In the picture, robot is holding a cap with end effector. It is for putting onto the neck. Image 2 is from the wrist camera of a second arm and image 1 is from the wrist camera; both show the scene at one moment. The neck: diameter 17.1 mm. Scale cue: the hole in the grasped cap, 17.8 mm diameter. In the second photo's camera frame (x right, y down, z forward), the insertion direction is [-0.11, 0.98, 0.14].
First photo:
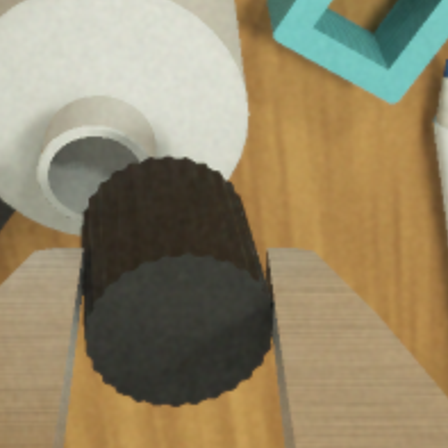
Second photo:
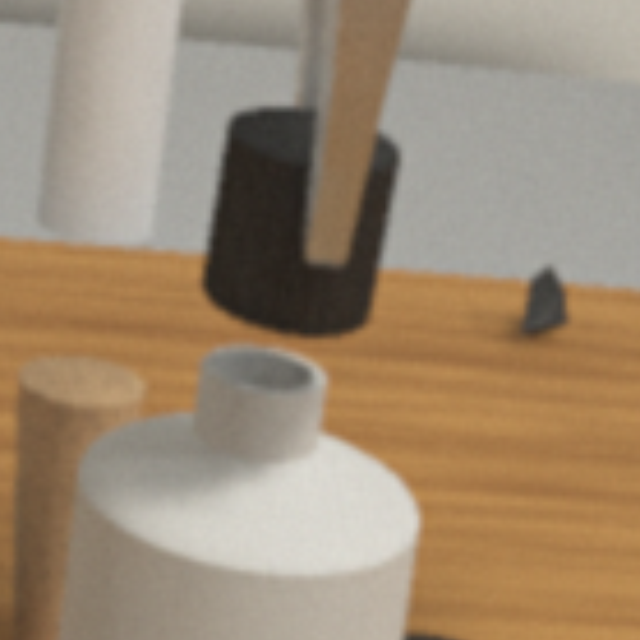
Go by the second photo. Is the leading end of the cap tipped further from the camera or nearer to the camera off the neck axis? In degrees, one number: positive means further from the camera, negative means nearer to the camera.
6
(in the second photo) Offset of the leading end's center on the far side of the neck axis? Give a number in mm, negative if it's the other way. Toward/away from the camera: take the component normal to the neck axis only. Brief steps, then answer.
The second photo: leading end at (285, 298), neck at (263, 368)
The first photo: leading end at (164, 227), neck at (95, 177)
Let g be the gap along the axis, d the offset away from the second photo's camera, and s the offset to the right in the second photo
s ≈ 1.6 mm
In the second photo it looks 9.1 mm out along the axis: 0.94 g + 0.35 d = 9.1
In the first photo it looks 9.9 mm across the axis (right is positive): -1.0 d - 0.05 s = 9.9
Solving: g = 13.4 mm, d = -10.0 mm
Final answer: -10.0
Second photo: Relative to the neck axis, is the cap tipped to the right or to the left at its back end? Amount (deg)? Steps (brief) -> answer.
Leading end at (285, 298)
20 mm back along its center line: (311, 152)
If it were straight, that would be at (305, 147)
The difference has a component of 6.6 px to the right
At about 7.95 px/mm, that's 6.6 / 7.95 = 0.8 mm
Its back end leans asin(0.8 / 20) = 2° that way, so its leading end points to the left
Final answer: 2° right
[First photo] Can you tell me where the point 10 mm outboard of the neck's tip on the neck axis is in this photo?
(90, 217)
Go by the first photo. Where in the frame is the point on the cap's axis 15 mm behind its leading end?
(175, 296)
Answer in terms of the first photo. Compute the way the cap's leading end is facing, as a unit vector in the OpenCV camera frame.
[-0.13, -0.47, 0.87]
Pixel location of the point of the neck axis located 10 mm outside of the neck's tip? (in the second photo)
(272, 297)
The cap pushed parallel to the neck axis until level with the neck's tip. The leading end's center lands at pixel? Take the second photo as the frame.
(272, 398)
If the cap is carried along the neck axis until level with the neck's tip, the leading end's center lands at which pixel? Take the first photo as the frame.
(165, 173)
